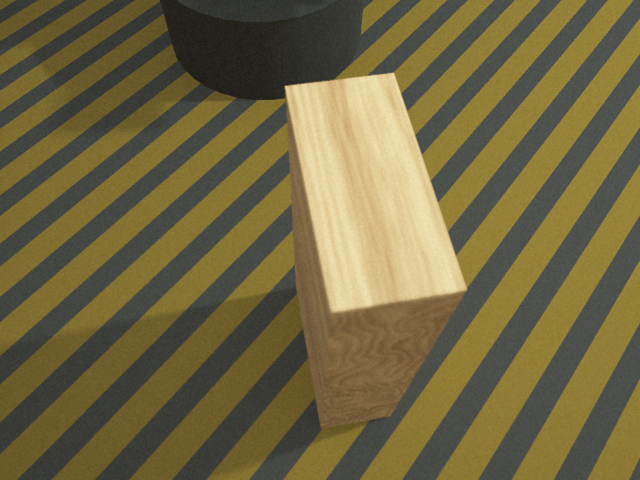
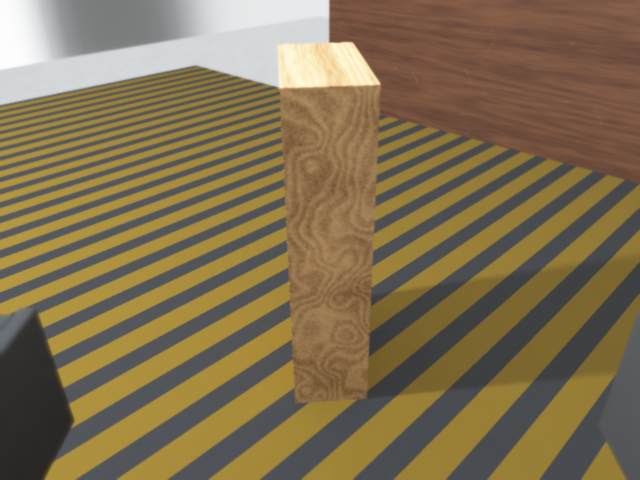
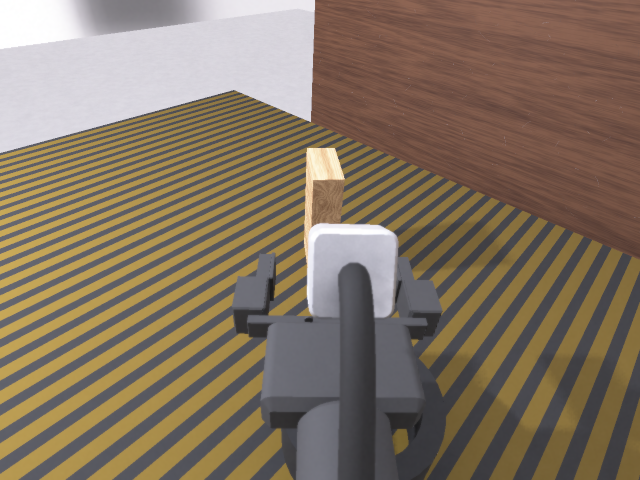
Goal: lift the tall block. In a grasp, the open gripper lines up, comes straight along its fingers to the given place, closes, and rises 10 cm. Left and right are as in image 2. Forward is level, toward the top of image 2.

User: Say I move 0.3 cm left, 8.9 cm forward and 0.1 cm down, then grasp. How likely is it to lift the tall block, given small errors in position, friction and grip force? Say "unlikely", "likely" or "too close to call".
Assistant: too close to call

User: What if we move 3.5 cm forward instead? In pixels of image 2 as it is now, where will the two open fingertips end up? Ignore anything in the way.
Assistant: (131, 242) and (531, 243)

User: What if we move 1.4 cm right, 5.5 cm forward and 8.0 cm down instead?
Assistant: (245, 435) and (507, 438)
